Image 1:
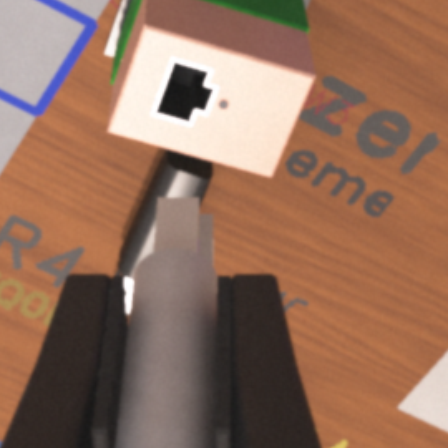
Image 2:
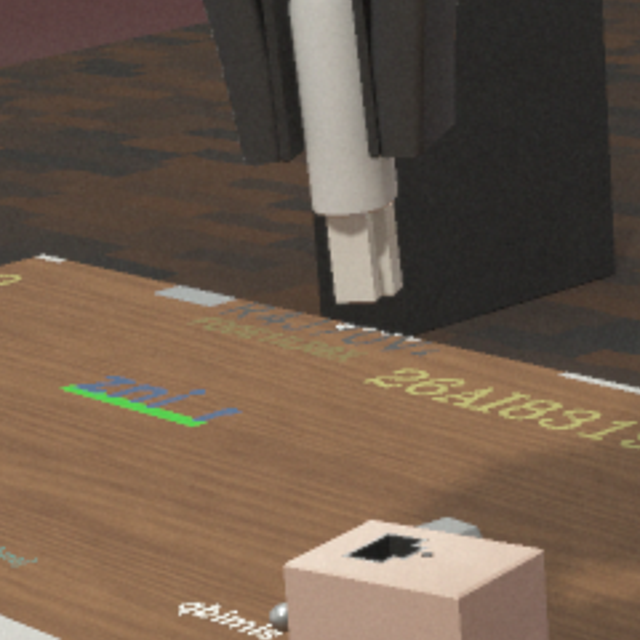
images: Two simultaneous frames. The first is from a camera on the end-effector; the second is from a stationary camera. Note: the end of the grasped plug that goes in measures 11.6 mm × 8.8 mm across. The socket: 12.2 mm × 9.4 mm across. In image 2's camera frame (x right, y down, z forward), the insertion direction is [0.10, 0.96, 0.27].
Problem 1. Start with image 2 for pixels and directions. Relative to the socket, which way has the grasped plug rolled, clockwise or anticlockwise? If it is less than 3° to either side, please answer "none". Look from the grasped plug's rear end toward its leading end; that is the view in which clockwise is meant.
anticlockwise

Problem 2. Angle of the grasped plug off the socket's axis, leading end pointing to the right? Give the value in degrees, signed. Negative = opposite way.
2.3

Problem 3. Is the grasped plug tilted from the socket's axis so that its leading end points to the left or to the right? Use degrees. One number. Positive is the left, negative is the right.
-2.3

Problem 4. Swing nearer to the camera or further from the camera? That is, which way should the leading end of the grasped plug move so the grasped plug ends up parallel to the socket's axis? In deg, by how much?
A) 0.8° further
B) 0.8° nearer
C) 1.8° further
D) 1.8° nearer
D

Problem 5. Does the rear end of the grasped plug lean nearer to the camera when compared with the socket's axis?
yes

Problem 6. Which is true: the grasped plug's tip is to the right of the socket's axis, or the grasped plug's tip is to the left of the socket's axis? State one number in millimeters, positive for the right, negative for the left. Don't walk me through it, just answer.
-0.2
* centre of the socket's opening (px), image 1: (181, 92)
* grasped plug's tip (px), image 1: (179, 225)
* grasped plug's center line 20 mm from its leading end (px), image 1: (174, 310)
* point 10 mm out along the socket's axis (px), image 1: (181, 118)
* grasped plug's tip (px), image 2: (365, 292)
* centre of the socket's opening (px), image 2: (385, 548)
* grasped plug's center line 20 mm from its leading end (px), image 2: (352, 174)
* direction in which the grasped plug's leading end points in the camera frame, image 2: [0.14, 0.95, 0.29]
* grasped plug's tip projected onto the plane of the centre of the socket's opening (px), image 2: (384, 548)
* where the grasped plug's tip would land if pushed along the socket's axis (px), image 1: (181, 92)

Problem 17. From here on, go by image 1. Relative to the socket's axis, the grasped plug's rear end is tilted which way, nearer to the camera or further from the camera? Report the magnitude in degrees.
further, 2.5°

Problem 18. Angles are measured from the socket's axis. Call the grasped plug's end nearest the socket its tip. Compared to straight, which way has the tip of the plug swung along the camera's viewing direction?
Toward the camera
